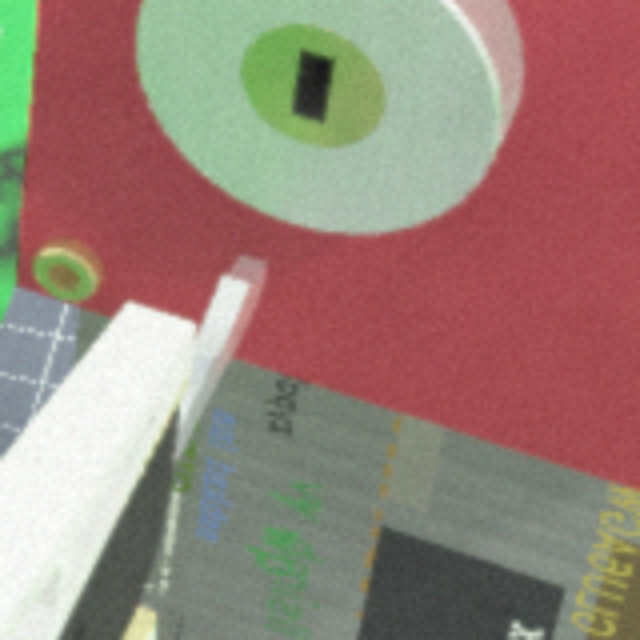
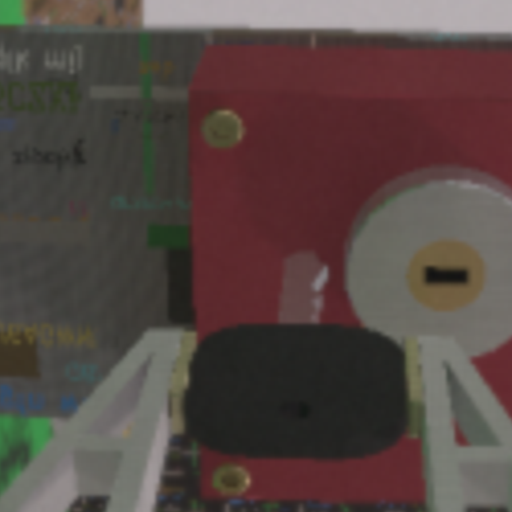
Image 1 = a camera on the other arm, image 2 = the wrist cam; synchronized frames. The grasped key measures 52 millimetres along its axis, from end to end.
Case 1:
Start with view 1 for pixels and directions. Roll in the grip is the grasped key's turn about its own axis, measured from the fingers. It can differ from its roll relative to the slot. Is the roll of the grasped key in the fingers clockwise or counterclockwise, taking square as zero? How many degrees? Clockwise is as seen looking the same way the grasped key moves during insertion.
0°

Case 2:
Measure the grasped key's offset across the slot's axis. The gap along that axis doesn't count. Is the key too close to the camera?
No.

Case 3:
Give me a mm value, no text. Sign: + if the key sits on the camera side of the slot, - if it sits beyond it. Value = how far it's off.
-21.5

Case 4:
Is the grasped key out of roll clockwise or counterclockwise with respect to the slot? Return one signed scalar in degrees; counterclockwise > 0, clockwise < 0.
0

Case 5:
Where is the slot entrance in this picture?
(312, 86)

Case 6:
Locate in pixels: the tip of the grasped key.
(253, 266)

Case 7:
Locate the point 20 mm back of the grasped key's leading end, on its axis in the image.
(173, 418)

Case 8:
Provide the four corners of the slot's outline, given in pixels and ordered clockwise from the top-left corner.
(300, 48), (335, 58), (324, 123), (290, 113)

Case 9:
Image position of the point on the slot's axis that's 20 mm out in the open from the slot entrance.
(230, 237)

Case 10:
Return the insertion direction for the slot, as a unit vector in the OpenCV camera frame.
[0.41, -0.63, 0.66]

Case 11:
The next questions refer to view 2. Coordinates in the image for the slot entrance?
(446, 275)

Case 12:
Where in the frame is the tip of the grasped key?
(307, 258)

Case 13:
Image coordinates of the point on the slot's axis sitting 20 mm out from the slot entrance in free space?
(456, 338)

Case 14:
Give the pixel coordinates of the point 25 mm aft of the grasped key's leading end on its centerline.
(301, 337)

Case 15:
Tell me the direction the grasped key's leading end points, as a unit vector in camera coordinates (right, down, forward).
[0.00, -0.34, 0.94]

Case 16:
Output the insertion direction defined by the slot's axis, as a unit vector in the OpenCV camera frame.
[-0.01, -0.34, 0.94]

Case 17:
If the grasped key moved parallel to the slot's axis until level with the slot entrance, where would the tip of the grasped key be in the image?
(307, 257)

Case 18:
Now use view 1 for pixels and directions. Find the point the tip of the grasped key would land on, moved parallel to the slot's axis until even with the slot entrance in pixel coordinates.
(253, 266)
